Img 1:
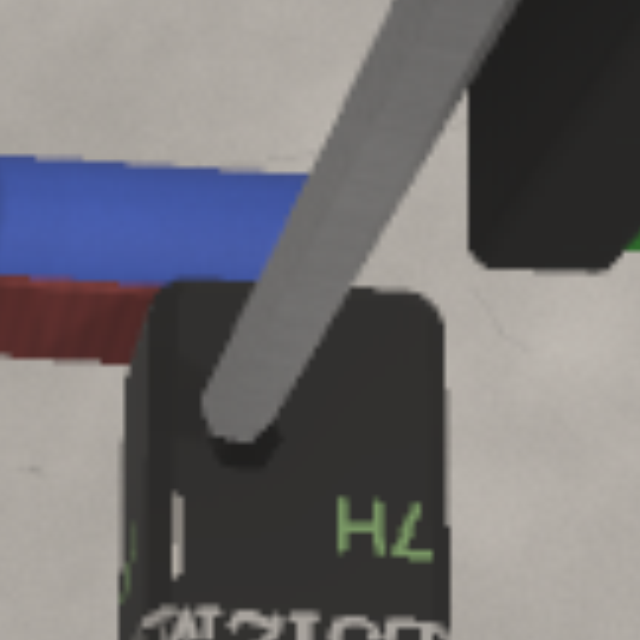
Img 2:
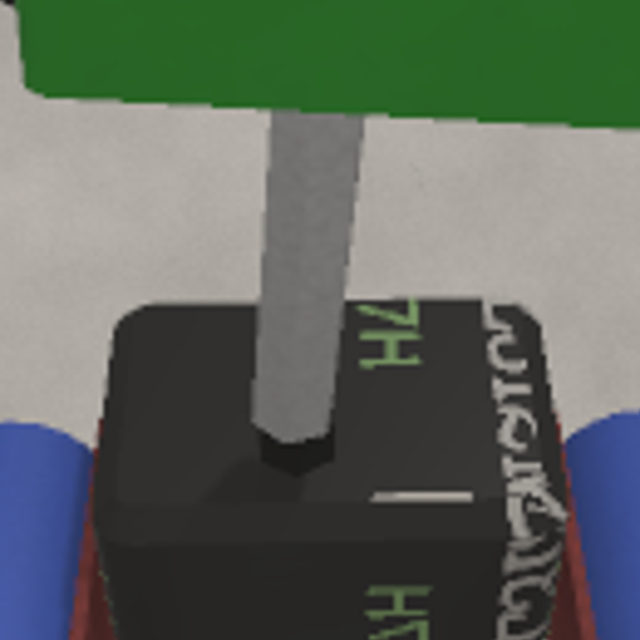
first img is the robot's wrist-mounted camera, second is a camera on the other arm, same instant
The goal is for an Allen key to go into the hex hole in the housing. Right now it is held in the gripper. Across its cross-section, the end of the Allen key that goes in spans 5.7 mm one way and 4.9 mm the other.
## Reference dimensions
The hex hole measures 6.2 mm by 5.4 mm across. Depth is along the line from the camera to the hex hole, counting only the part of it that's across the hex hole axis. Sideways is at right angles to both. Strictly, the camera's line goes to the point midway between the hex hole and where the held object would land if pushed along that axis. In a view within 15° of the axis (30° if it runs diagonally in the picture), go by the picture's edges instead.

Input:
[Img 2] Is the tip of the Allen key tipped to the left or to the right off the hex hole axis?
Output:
left
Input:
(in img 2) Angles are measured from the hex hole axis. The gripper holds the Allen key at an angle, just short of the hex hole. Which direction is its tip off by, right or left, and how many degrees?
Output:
Left, 5 degrees
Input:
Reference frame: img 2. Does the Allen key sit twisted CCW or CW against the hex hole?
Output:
It sits twisted 10° CW.
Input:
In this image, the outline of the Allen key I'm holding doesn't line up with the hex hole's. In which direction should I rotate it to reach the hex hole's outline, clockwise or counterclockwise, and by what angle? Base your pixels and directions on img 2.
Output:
Counterclockwise, 10°.
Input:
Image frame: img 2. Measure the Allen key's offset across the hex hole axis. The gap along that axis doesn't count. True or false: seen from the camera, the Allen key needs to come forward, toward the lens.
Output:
False
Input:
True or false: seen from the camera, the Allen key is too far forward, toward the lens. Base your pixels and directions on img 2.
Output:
True
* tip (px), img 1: (236,410)
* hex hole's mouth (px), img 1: (242,436)
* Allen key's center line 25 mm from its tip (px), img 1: (303,284)
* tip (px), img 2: (292,415)
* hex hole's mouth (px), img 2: (296,443)
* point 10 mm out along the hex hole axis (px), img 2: (292,340)
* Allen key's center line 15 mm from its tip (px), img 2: (307,248)
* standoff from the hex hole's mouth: 4 mm
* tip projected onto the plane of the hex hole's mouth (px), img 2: (294,457)
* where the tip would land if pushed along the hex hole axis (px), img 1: (226,432)
